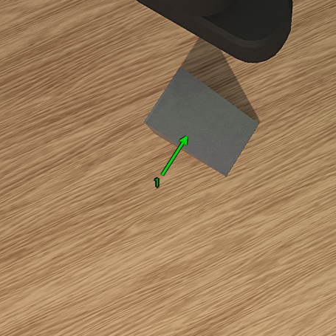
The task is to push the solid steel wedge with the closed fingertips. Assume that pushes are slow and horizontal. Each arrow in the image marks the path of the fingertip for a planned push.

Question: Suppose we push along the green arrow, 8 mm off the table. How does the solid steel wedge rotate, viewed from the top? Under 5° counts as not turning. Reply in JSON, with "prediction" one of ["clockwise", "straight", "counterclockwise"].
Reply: {"prediction": "straight"}

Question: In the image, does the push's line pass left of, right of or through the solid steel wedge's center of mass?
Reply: Through it

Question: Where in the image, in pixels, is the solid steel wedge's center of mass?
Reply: (194, 118)

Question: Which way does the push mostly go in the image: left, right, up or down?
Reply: up

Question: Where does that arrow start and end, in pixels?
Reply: From (162, 174) to (186, 137)
